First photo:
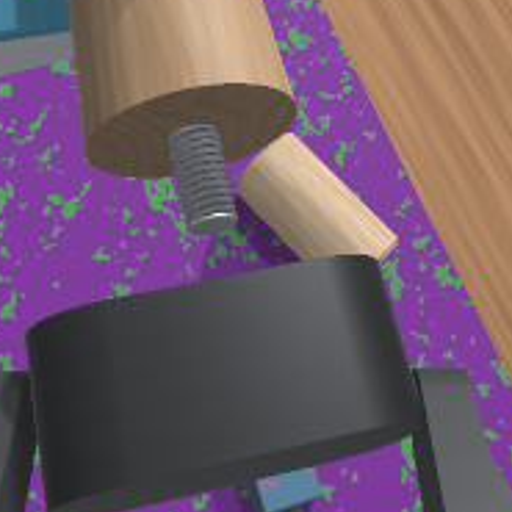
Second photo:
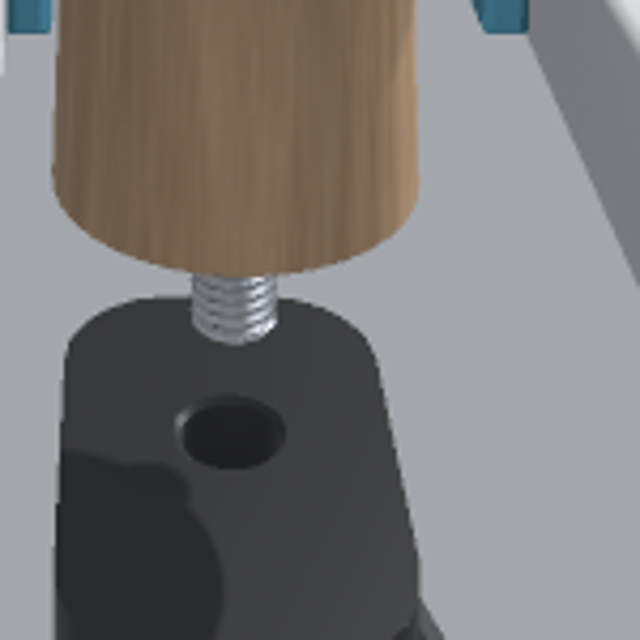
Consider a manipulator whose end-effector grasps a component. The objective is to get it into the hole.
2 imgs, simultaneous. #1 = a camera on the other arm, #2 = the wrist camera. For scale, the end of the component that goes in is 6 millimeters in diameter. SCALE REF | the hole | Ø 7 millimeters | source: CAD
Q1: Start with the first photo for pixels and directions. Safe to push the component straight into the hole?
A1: Yes. It's lined up and straight, so slide it straight in.
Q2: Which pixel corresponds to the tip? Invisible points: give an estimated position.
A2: (212, 226)
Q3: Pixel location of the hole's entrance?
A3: (226, 304)
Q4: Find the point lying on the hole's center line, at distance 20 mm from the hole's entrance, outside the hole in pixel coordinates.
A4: (188, 131)
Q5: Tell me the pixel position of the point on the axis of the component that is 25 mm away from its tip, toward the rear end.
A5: (169, 28)
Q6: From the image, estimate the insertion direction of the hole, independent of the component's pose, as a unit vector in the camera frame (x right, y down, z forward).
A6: [0.22, 0.84, -0.49]
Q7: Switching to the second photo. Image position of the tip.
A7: (233, 319)
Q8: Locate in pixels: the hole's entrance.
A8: (230, 431)
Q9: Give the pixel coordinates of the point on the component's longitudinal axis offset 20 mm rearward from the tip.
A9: (235, 49)
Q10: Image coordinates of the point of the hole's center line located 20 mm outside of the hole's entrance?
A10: (233, 168)
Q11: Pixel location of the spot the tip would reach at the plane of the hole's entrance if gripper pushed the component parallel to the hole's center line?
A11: (232, 427)
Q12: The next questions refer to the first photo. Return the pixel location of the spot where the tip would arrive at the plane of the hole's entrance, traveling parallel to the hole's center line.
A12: (229, 303)
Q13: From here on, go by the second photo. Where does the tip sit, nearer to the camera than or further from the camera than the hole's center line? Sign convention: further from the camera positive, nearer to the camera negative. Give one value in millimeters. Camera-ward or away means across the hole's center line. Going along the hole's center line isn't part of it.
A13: 0.3
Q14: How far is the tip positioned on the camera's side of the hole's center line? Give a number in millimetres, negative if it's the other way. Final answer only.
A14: -0.3
